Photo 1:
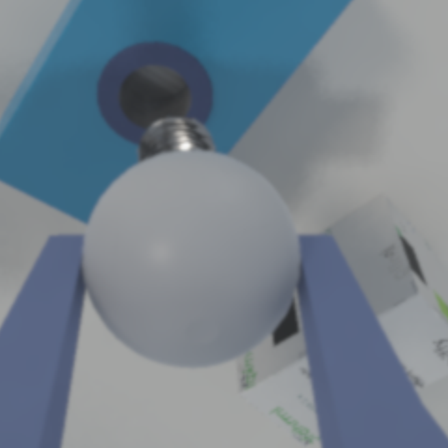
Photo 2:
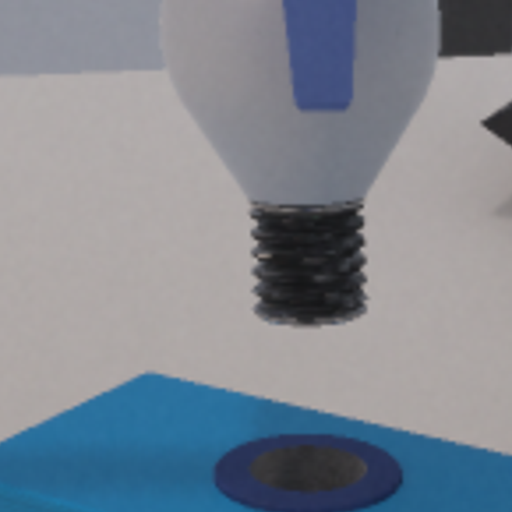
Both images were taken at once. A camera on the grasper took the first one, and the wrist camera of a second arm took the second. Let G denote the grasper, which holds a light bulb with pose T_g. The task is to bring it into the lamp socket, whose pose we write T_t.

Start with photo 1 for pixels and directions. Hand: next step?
Tilt the light bulb's rear end 5 deg to the left and 2 deg further from the camera, pivoting on its leading end. Move the light bulb 5.5 mm to the left. Then slide it straight in.
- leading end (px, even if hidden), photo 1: (176, 149)
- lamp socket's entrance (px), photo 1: (154, 98)
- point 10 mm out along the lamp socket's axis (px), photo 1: (153, 119)
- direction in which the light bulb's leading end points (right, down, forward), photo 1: [-0.10, -0.57, 0.81]
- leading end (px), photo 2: (310, 313)
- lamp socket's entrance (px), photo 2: (308, 468)
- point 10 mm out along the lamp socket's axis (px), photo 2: (308, 404)
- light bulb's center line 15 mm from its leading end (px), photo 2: (307, 209)
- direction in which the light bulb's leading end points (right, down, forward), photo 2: [0.00, 0.93, 0.37]
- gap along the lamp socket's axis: 22.0 mm
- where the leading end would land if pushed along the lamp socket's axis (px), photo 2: (310, 453)
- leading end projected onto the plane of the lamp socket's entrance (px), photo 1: (177, 101)
